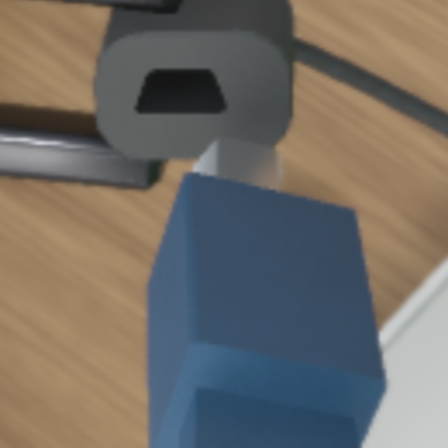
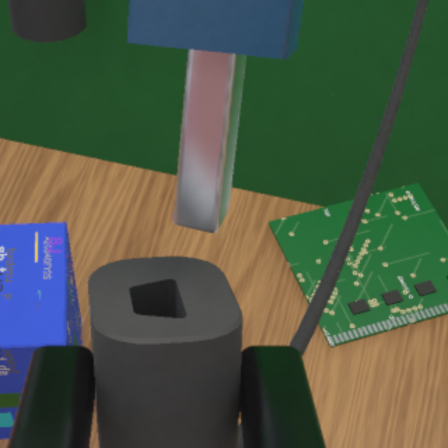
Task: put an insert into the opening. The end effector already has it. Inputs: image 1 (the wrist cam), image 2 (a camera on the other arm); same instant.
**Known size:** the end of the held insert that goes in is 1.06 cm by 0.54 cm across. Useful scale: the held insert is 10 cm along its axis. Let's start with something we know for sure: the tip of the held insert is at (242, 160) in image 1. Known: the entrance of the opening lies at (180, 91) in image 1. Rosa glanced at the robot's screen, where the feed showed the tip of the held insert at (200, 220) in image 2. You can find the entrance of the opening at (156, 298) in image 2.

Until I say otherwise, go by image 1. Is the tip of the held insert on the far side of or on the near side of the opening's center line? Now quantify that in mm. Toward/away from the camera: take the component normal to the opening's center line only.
far side, 5.2 mm

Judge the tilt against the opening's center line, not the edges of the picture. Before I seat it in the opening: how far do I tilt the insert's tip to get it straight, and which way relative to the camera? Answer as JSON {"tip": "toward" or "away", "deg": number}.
{"tip": "away", "deg": 5}

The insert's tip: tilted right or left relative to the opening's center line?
left

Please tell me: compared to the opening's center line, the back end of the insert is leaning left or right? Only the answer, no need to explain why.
right

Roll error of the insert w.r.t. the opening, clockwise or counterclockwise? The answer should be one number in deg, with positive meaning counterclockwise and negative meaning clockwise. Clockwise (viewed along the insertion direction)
-18

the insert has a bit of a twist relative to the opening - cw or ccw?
cw
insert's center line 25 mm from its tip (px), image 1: (253, 283)
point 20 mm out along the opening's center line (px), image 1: (169, 163)
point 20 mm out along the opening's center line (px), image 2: (152, 116)
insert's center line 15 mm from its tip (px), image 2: (214, 83)
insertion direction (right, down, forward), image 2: [0.01, 0.85, 0.53]
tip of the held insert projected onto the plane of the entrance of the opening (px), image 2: (199, 271)
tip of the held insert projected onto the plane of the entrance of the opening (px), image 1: (243, 137)

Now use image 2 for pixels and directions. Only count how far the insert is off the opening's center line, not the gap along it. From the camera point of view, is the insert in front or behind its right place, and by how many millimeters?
Behind, 8.0 mm
